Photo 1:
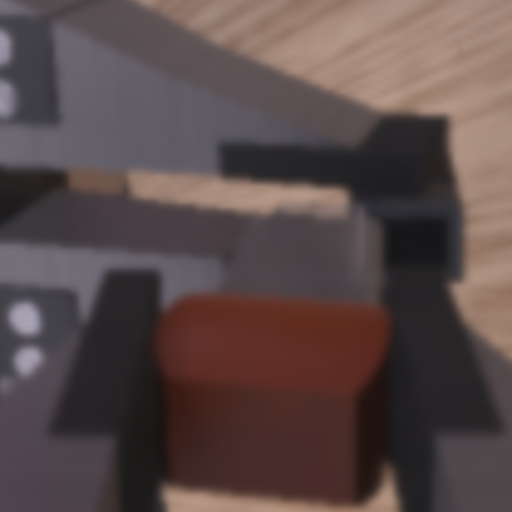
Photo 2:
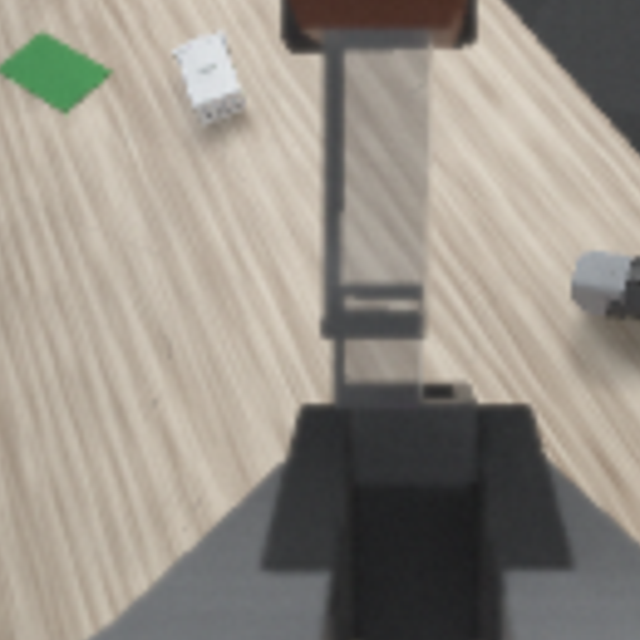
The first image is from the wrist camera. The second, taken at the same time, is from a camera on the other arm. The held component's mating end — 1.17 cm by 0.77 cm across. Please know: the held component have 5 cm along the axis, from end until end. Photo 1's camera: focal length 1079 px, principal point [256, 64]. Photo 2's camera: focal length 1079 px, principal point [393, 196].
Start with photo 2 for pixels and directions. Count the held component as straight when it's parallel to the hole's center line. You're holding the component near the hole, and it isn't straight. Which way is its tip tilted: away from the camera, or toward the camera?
away
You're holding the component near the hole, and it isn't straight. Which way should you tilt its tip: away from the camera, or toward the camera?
toward
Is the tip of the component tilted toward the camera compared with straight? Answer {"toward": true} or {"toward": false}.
{"toward": false}
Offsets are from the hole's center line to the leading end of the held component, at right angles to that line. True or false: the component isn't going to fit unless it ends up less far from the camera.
False
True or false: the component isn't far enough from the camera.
True
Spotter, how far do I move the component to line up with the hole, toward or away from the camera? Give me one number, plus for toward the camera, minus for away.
-11.5 mm
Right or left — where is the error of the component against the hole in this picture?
Left
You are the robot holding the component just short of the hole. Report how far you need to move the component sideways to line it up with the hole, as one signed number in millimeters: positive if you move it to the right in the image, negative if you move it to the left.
+3.5 mm
